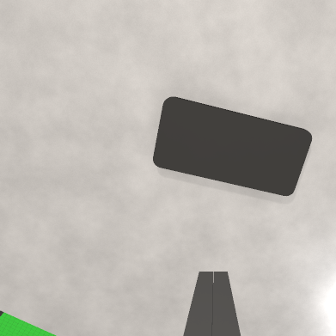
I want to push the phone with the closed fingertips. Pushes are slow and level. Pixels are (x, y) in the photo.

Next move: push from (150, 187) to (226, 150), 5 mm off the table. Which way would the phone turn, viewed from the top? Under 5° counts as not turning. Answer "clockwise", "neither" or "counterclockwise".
clockwise
